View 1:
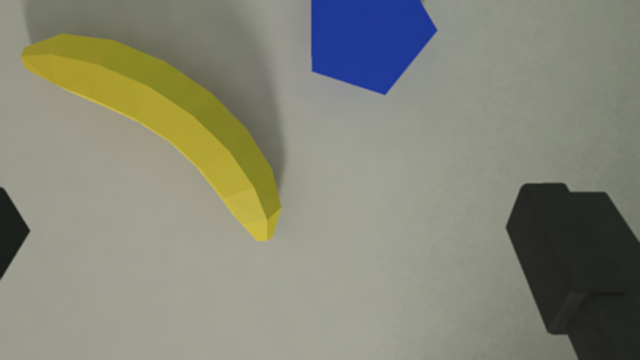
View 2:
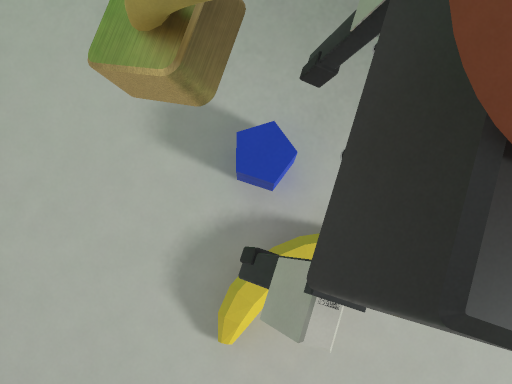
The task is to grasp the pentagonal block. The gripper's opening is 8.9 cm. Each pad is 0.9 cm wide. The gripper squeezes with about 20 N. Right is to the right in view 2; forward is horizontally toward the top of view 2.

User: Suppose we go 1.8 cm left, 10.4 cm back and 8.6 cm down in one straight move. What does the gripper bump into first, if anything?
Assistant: Nothing
